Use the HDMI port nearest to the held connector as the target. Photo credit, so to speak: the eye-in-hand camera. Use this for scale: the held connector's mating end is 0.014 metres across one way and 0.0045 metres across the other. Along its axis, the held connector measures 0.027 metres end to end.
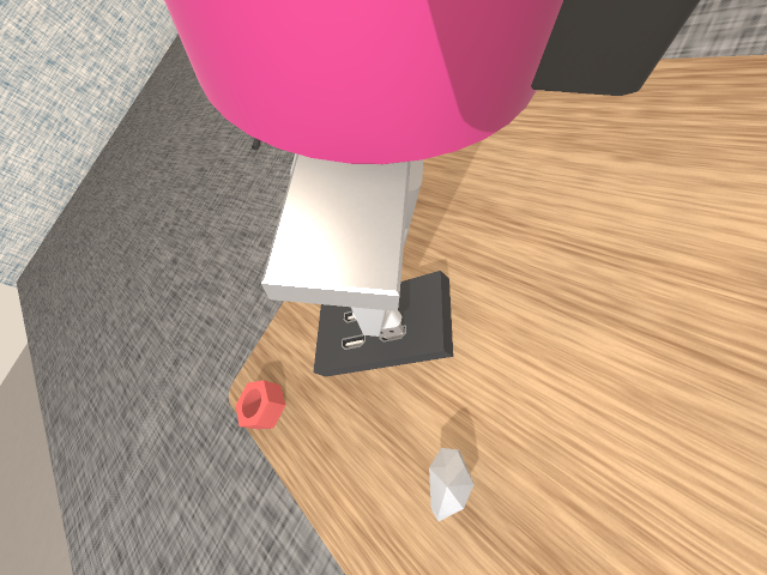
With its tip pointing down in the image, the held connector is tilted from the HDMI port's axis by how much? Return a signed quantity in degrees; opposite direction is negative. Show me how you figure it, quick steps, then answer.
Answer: Tip at (390, 333)
10 mm back along its center line: (381, 321)
If it were straight, that would be at (379, 326)
The difference has a component of 5.9 px up in the image
At about 2.07 px/mm, that's 5.9 / 2.07 = 2.9 mm
Its back end leans asin(2.9 / 10) = 17° that way, so its tip points down in the image
Final answer: +17
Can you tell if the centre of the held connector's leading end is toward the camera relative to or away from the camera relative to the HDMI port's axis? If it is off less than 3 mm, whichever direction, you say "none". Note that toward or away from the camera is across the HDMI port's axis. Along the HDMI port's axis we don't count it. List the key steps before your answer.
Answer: Tip at (390, 333), HDMI port at (392, 334)
Gap along the axis ≈ 1.4 mm
Pushed straight in, it lands at (392, 334)
Its miss has a component of 0.2 px away from the camera
Scale that way ≈ 1.56 px/mm
Offset = 0.2 / 1.56 = 0.1 mm
Final answer: none
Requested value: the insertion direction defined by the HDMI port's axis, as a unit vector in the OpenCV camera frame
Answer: [0.56, 0.39, 0.73]
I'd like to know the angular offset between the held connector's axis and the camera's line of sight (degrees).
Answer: 45°
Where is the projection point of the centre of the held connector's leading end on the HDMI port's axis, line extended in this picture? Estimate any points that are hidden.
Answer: (390, 333)
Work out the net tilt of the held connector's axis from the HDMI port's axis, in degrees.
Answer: 17°
